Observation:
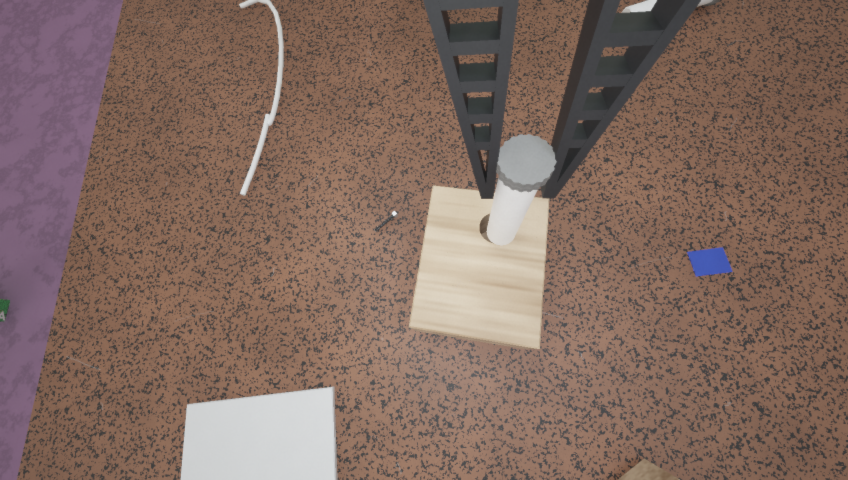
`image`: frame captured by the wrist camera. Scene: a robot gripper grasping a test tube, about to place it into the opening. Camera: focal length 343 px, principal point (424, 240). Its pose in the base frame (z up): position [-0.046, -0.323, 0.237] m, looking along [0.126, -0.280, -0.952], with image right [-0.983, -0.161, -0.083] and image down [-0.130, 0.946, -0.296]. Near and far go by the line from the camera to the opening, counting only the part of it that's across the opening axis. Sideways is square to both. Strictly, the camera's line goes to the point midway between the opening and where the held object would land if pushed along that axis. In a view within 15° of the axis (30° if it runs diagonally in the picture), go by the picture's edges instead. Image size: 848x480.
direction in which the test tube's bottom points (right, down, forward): [0.10, 0.30, 0.95]
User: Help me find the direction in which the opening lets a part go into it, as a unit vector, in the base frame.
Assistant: [0.00, 0.00, -1.00]
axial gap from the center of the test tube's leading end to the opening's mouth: 2 mm
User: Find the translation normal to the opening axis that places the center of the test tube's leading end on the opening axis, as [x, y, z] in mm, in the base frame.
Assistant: [2.8, -3.2, 0.0]
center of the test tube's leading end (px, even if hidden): (500, 232)
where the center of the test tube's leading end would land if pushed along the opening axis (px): (500, 233)
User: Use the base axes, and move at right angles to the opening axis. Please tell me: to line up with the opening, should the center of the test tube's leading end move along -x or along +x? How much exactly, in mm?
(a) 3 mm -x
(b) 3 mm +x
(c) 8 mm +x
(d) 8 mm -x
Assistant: b
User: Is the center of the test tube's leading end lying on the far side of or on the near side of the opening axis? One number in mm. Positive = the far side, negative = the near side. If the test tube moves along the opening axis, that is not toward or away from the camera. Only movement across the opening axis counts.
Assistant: -2
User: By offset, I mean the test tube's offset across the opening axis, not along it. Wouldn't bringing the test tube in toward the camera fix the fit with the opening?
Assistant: No
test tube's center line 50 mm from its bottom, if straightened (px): (516, 194)
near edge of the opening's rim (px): (490, 242)
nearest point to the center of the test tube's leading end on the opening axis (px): (496, 226)
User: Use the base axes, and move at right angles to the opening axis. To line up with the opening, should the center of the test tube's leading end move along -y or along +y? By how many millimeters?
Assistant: -y, 3 mm
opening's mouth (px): (495, 227)
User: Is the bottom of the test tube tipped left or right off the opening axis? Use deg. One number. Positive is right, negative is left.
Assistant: +1
